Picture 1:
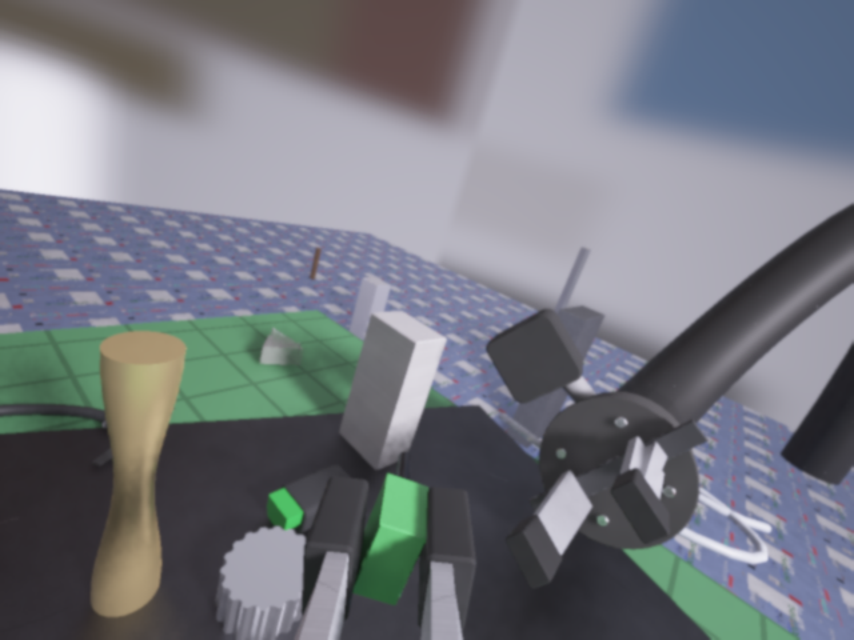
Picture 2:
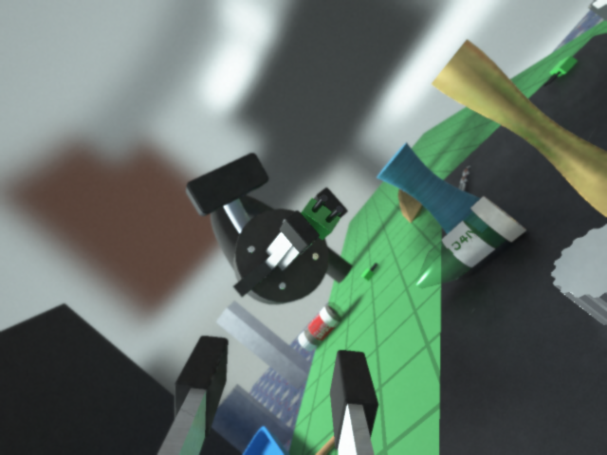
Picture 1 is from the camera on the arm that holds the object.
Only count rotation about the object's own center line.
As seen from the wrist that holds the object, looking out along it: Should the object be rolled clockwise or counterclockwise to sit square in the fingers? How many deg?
14° counterclockwise

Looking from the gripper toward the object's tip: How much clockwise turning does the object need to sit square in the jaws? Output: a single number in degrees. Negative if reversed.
-14
